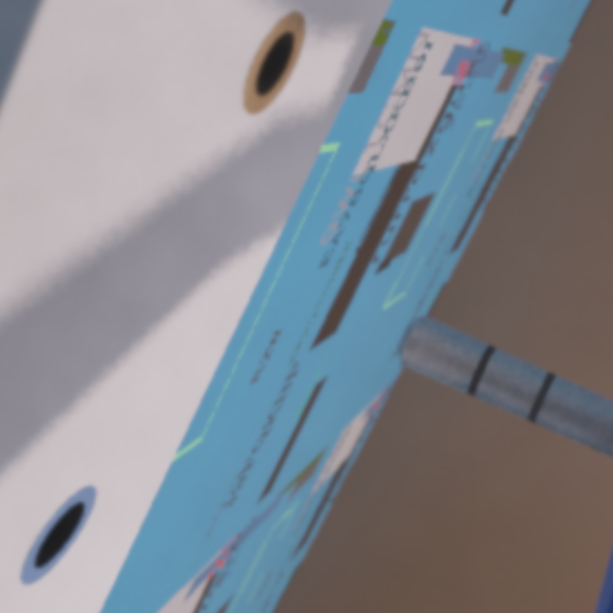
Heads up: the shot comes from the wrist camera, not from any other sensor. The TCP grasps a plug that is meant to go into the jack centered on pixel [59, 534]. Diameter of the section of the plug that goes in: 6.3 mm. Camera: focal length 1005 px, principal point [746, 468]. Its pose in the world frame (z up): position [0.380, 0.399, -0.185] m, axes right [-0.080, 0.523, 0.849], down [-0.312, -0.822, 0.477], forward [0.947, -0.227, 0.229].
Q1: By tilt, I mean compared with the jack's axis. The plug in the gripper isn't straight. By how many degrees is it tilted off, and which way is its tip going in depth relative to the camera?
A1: 3°, tip away from the camera
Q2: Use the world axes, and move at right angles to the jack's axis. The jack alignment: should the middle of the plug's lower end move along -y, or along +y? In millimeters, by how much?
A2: 23 mm -y
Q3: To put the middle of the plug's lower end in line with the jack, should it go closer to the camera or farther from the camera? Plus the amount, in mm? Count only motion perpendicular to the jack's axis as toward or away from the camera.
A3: 17 mm closer
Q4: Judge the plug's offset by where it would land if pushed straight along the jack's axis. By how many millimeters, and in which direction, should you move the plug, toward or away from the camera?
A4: 17 mm toward the camera
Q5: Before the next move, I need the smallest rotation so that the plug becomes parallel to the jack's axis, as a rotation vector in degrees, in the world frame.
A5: [5, 1, 0]
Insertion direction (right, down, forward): [-0.85, -0.48, -0.23]
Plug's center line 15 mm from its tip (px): [525, 390]
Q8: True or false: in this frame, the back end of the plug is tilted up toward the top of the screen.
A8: True
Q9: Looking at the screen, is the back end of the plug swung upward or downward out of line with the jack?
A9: upward
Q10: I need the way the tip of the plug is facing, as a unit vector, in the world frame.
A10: [0.02, -0.09, -1.00]
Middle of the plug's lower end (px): [405, 336]
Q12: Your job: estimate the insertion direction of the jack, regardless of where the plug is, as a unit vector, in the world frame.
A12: [0.00, 0.00, -1.00]
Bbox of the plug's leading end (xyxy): [396, 319, 413, 353]
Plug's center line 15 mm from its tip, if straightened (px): [521, 400]
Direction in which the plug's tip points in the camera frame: [-0.90, -0.40, -0.19]
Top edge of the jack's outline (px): [81, 501]
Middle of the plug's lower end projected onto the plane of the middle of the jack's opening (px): [283, 270]
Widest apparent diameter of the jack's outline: 82 px
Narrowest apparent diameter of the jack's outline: 23 px
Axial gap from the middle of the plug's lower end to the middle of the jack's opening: 15 mm
